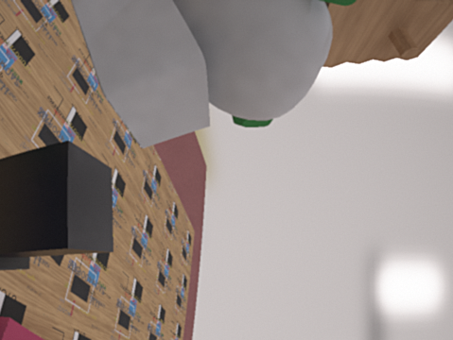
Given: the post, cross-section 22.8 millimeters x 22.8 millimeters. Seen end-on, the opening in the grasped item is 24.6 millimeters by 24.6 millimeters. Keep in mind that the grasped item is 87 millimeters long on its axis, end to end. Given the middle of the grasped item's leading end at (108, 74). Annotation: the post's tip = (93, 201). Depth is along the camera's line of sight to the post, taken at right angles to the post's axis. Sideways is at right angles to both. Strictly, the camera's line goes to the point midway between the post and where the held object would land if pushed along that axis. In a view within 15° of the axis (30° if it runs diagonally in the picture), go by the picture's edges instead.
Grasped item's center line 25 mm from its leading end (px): (220, 38)
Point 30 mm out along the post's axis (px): (226, 190)

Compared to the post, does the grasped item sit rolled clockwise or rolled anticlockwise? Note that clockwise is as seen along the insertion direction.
Anticlockwise

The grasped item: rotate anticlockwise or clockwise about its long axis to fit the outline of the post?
Clockwise
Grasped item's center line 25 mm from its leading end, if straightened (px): (228, 54)

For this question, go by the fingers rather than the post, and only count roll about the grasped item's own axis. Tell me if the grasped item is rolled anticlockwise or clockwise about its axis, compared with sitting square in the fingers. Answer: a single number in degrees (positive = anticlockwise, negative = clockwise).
1

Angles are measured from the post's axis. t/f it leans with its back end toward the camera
false

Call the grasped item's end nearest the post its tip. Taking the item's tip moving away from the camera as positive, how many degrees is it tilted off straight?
-11°
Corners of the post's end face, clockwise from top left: (68, 140), (112, 168), (113, 252), (68, 248)
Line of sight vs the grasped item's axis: 84°
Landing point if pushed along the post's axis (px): (71, 84)
